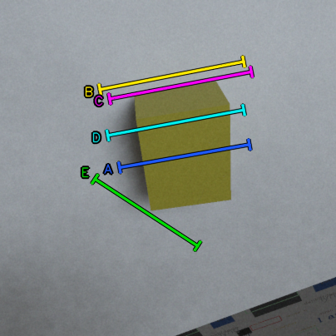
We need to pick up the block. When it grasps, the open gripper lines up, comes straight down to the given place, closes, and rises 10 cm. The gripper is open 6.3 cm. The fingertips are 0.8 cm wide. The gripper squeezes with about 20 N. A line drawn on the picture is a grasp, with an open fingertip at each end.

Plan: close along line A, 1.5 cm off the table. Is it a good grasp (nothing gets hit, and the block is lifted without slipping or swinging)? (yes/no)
yes
